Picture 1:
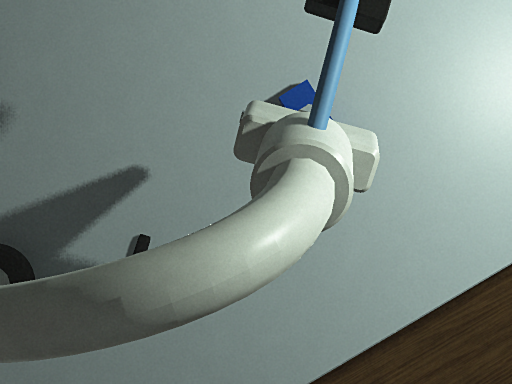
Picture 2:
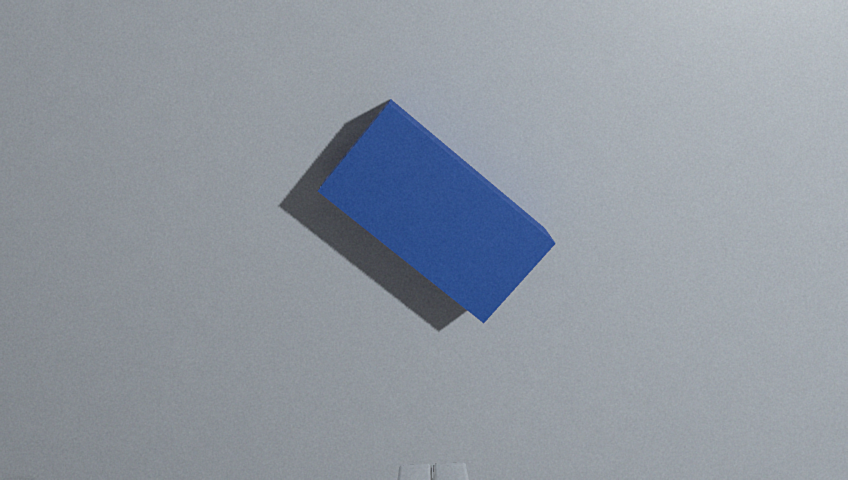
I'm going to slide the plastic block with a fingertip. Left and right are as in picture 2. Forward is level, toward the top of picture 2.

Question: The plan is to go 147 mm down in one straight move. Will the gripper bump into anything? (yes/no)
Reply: yes
